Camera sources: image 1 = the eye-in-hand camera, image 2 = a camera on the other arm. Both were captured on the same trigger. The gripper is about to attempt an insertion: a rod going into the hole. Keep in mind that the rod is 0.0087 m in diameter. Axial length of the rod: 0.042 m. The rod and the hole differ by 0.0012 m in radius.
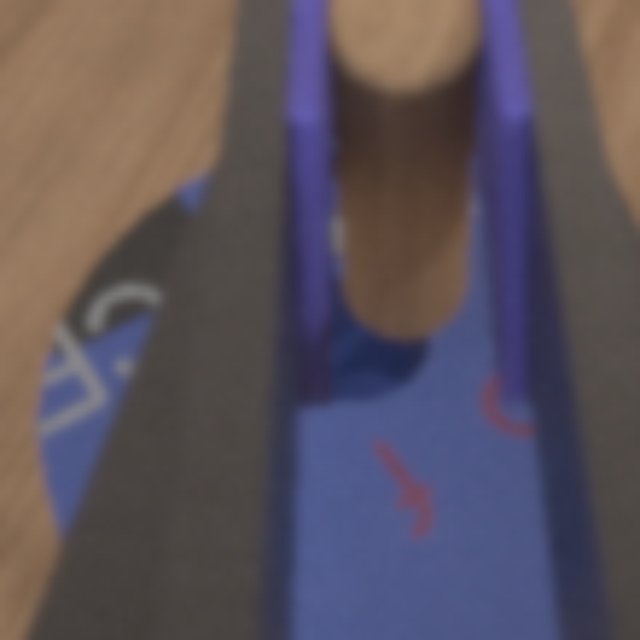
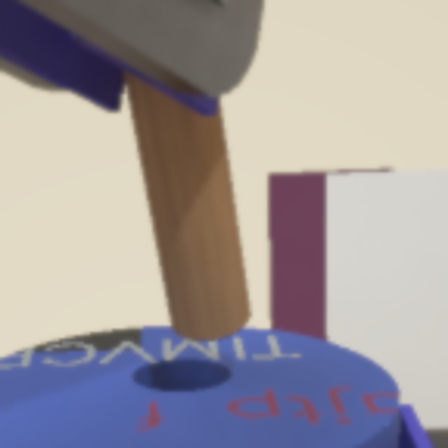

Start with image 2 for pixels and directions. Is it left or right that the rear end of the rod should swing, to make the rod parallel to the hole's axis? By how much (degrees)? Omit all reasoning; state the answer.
right, 8°
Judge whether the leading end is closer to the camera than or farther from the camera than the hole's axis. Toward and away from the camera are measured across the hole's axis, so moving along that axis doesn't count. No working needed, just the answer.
closer
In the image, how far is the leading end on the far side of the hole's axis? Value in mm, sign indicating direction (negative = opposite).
-2
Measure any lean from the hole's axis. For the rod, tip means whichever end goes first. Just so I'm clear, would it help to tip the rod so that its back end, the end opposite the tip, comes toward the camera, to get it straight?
No
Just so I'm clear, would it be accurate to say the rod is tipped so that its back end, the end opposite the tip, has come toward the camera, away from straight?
Yes
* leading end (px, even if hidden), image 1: (405, 282)
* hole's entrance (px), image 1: (354, 337)
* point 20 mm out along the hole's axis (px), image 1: (348, 165)
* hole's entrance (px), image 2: (181, 374)
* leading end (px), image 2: (211, 322)
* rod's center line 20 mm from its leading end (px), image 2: (181, 144)
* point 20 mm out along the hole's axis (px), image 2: (176, 191)
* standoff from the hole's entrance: 6 mm
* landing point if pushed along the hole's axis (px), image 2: (212, 378)
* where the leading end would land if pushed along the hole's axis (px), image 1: (405, 333)
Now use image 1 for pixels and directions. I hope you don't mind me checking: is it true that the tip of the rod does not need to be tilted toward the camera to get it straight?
No
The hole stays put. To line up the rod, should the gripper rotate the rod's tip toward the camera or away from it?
Rotate the tip 16° toward the camera.
